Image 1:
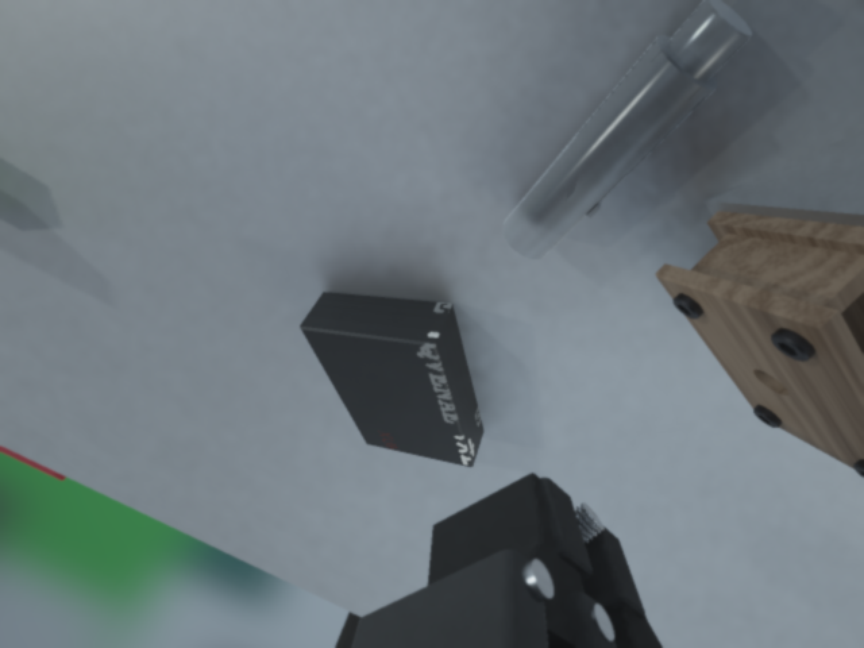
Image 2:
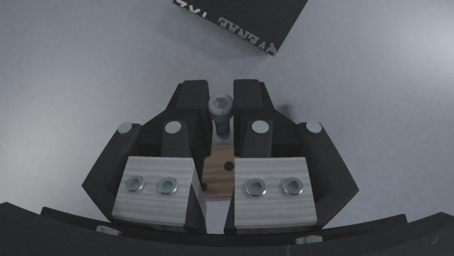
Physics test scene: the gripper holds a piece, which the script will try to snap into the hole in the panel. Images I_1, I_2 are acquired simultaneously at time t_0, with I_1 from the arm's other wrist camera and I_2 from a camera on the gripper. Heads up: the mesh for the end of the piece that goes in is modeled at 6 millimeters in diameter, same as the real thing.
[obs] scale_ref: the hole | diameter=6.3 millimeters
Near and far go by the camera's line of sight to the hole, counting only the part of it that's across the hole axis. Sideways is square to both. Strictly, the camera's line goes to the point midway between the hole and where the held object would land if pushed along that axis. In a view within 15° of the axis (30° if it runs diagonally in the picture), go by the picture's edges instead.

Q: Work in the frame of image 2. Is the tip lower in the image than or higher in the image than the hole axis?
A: Higher
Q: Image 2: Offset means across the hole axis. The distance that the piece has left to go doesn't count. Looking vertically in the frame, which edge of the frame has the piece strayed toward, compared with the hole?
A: The top edge
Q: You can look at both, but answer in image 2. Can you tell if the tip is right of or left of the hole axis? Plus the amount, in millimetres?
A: Left, 1.3 mm
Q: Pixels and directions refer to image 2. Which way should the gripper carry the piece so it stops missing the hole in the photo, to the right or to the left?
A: It should carry it to the right.
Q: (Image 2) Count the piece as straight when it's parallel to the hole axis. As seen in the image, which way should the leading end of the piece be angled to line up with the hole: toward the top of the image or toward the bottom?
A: top
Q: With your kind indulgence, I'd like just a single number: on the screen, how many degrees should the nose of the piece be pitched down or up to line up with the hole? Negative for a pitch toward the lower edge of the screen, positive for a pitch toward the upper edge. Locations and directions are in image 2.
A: +7°
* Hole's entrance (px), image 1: (770, 382)
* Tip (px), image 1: (593, 515)
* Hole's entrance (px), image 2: (228, 165)
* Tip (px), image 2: (223, 134)
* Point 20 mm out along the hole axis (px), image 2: (227, 157)
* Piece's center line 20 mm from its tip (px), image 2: (220, 108)
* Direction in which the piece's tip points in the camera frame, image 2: [0.04, 0.48, 0.88]
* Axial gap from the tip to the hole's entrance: 37.9 mm
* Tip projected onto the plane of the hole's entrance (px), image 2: (226, 156)
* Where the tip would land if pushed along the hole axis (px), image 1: (743, 372)
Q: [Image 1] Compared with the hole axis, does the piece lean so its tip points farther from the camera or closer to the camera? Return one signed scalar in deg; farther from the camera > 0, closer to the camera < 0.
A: -4
